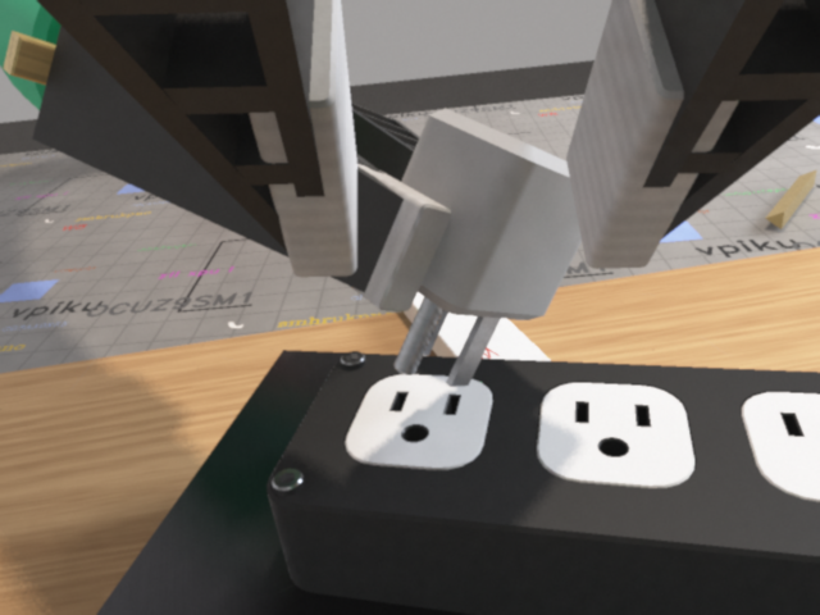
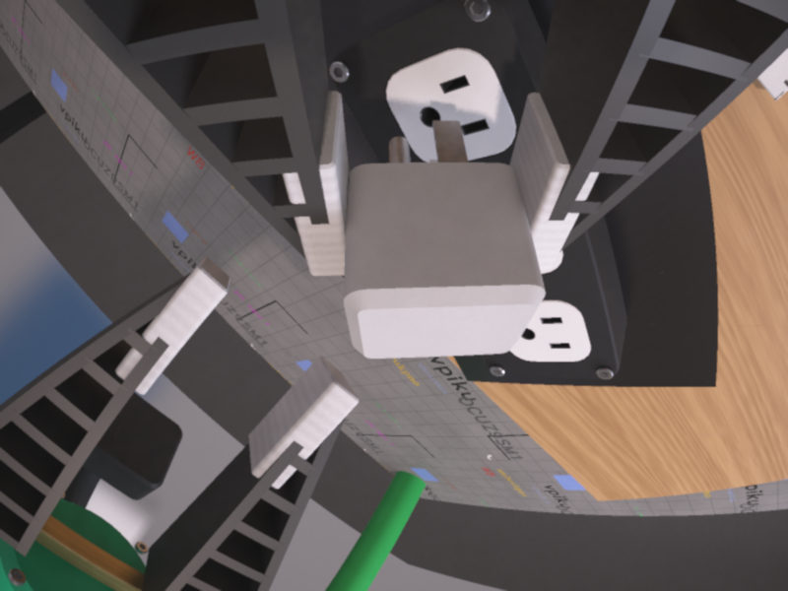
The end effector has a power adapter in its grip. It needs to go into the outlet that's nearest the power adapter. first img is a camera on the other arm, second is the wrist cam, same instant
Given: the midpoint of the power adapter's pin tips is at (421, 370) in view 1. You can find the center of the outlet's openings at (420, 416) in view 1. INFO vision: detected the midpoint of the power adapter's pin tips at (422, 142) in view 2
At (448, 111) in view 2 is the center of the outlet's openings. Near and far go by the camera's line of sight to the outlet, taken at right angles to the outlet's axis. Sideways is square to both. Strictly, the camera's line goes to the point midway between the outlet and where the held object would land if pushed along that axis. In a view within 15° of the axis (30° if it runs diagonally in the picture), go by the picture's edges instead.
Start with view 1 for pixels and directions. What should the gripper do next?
Swing the power adapter's back end 29° left and 11° closer to the camera, pivoting on its tip. Twist it 33° counterclockwise, as seen from its back end. Move the power adapter 1.3 mm left and 2.8 mm farther from the camera. Then guide it straight in.
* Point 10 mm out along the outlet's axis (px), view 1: (416, 380)
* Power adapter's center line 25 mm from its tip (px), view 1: (470, 265)
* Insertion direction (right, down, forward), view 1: [0.10, 0.87, 0.48]
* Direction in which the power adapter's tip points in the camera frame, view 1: [-0.39, 0.88, 0.27]
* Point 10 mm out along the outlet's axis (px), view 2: (433, 125)
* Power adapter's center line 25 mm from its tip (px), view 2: (431, 220)
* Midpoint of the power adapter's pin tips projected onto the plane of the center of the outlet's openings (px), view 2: (444, 120)
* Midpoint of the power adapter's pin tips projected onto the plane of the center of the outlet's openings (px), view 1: (427, 423)
